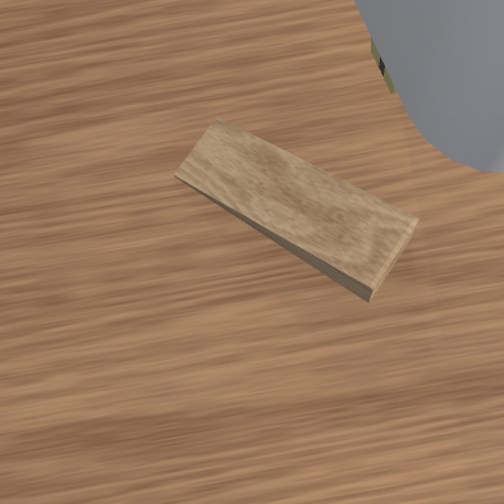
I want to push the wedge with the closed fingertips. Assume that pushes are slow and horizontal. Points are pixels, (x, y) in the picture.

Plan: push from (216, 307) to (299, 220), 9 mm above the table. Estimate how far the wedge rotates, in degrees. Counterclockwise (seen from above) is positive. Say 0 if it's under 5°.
-23
